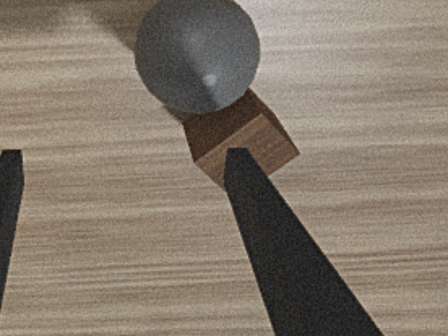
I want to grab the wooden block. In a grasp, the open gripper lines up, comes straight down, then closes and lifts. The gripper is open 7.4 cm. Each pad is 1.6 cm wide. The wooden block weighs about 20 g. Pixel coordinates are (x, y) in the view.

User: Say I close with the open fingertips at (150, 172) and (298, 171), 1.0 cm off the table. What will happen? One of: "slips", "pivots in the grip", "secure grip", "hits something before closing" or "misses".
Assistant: slips
